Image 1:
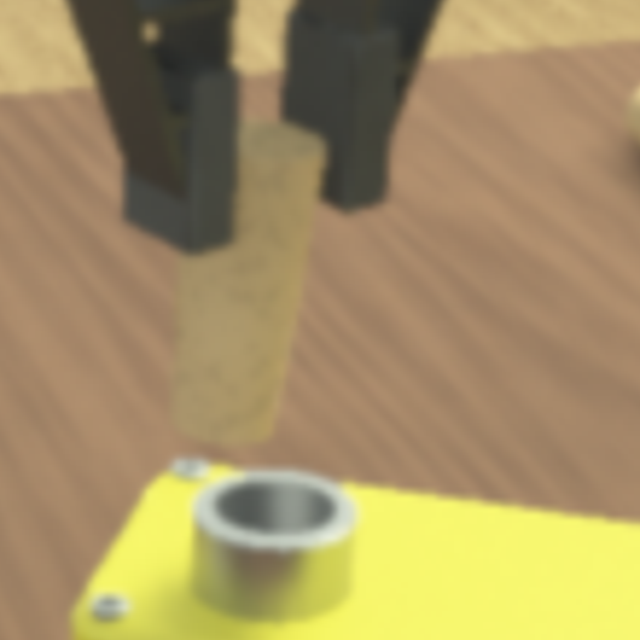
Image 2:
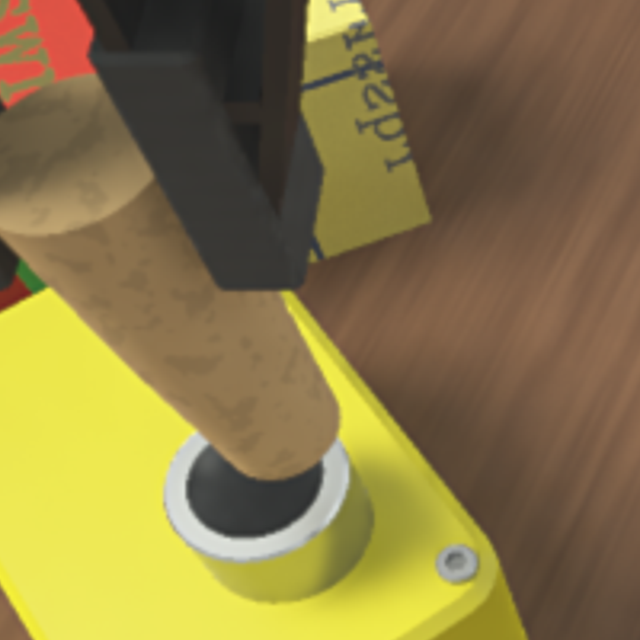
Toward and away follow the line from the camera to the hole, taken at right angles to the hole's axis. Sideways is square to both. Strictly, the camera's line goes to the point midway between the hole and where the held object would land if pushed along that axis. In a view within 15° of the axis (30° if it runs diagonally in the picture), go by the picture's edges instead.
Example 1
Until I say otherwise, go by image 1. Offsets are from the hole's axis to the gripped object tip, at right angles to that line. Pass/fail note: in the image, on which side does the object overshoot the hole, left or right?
Left
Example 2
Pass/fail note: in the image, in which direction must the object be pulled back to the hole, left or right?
Right
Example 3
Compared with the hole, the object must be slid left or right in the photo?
Right
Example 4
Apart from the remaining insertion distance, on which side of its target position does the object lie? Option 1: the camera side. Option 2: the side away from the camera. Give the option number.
1
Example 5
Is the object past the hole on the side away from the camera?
No
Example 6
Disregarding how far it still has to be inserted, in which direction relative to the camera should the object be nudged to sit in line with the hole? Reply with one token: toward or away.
away
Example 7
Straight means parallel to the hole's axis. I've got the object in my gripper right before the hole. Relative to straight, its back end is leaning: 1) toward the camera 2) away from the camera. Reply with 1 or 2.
2
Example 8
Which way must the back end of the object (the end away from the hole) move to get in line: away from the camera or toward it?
Toward it
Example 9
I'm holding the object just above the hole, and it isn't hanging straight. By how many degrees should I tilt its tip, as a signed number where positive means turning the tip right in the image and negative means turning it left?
5°
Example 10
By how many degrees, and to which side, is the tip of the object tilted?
5° to the left
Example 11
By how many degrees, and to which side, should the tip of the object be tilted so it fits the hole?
5° to the right
